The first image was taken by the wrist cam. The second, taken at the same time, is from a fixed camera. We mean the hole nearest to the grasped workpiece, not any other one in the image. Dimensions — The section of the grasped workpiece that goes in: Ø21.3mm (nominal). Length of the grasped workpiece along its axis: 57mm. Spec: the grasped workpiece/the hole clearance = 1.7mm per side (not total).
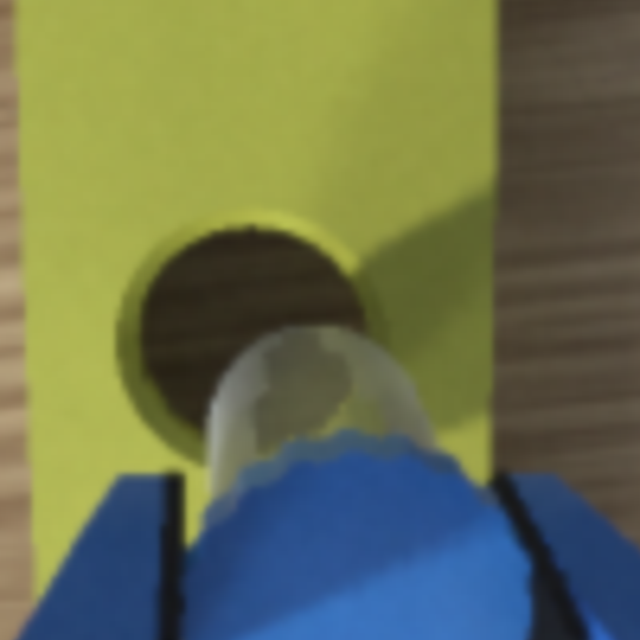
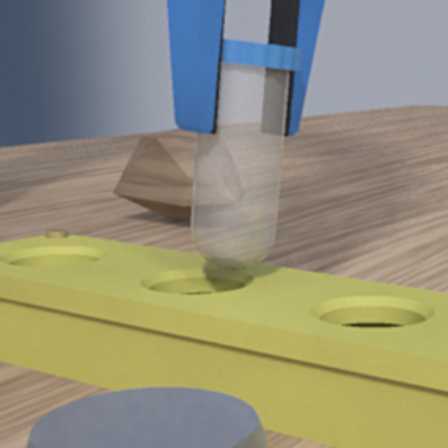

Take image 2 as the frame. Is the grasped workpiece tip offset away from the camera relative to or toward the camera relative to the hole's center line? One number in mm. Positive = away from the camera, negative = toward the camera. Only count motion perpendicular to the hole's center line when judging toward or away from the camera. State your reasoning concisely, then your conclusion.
Tip at [230, 268], hole at [197, 280]
Gap along the axis ≈ 2.7 mm
Pushed straight in, it lands at [230, 279]
Its miss has a component of 0.8 px away from the camera
Scale that way ≈ 0.88 px/mm
Offset = 0.8 / 0.88 = 0.9 mm
So: 0.9
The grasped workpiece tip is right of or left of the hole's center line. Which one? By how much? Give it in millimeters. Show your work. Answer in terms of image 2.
Tip at [230, 268], hole at [197, 280]
Gap along the axis ≈ 2.7 mm
Pushed straight in, it lands at [230, 279]
Its miss has a component of 33.2 px right
Scale that way ≈ 3.96 px/mm
Offset = 33.2 / 3.96 = 8.4 mm
So: right, 8.4 mm
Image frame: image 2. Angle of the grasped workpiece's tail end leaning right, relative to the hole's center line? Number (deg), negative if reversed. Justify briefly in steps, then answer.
Tip at [230, 268]
50 mm back along its center line: [245, 70]
If it were straight, that would be at [224, 68]
The difference has a component of 21.0 px right
At about 4.15 px/mm, that's 21.0 / 4.15 = 5.1 mm
Its tail end leans asin(5.1 / 50) = 6° that way, so its tip points left
So: 6
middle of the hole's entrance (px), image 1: [250, 344]
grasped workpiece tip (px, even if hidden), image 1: [309, 403]
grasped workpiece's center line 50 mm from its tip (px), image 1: [350, 588]
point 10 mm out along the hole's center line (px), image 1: [246, 363]
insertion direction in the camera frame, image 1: [0.08, -0.25, 0.97]
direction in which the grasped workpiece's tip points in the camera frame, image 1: [0.00, -0.31, 0.95]
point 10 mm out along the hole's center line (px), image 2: [196, 242]
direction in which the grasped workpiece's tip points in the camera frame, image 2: [-0.12, 0.96, 0.24]
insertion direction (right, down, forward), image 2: [-0.02, 0.96, 0.27]
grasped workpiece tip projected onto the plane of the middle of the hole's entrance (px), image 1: [309, 397]
